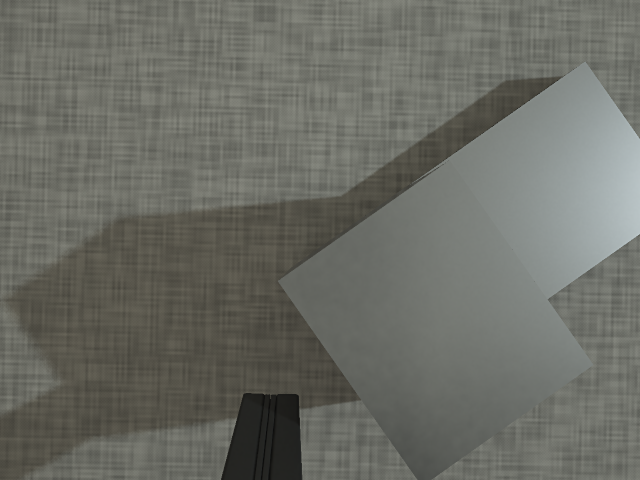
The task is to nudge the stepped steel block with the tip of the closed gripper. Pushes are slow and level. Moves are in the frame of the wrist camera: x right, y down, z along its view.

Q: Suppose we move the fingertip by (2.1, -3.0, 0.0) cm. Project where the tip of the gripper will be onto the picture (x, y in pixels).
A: (360, 284)

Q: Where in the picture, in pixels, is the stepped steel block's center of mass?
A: (445, 274)

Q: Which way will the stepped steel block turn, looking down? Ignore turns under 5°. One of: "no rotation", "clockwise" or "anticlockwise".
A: clockwise

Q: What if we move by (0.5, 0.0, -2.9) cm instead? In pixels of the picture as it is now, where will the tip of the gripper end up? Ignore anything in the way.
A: (284, 465)

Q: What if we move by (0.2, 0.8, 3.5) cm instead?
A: (290, 397)

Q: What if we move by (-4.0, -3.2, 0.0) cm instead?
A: (104, 278)

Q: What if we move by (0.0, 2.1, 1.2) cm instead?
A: (276, 473)
